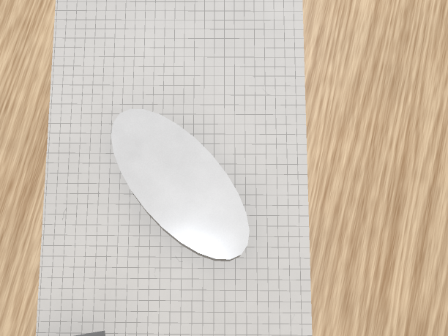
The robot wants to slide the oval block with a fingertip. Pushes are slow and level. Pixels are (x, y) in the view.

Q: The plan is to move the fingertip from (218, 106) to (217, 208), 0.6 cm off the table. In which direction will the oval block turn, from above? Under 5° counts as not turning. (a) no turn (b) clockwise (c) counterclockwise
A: b
